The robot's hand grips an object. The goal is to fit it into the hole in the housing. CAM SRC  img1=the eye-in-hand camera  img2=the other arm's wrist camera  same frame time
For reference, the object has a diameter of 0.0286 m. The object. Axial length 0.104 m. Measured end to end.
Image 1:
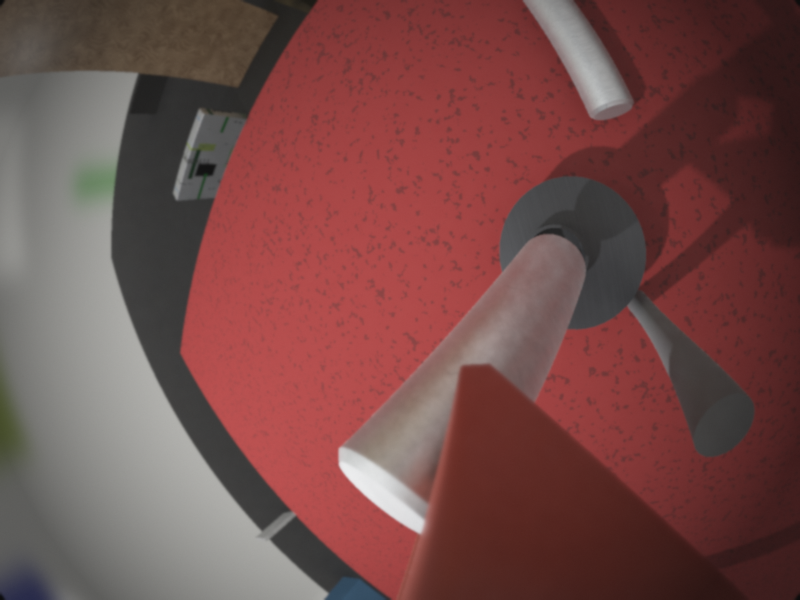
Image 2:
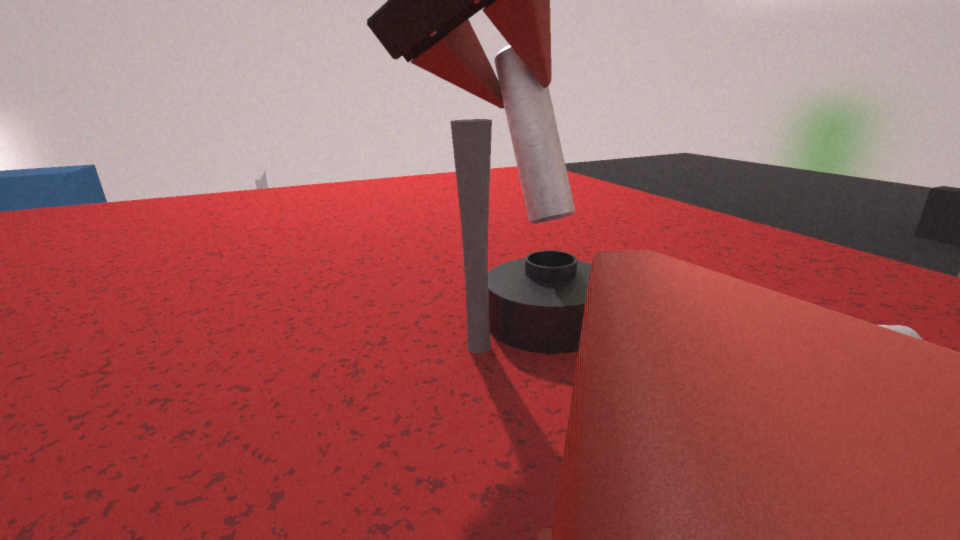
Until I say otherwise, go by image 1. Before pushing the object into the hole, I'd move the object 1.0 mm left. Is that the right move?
No. That move goes the wrong way. Swing the object's back end 11° right and 18° up in the image, pivoting on its tip. Shift the object 1.0 mm right. Then guide it straight in.

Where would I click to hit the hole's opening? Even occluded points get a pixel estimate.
(555, 258)

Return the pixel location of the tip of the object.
(552, 265)

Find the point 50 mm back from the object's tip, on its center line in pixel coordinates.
(508, 341)

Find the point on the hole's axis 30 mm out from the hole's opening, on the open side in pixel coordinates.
(555, 267)

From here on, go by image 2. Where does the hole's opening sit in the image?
(551, 258)

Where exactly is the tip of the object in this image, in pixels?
(552, 219)

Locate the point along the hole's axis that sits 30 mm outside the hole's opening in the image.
(552, 212)

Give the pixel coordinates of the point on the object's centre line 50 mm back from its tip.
(535, 140)

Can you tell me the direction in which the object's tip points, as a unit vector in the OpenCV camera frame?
[0.22, 0.97, 0.04]

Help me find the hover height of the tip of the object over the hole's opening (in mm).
25.2 mm

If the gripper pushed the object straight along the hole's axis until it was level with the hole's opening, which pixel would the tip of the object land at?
(551, 258)

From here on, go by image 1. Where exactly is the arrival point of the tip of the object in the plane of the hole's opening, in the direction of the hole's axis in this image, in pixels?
(553, 258)
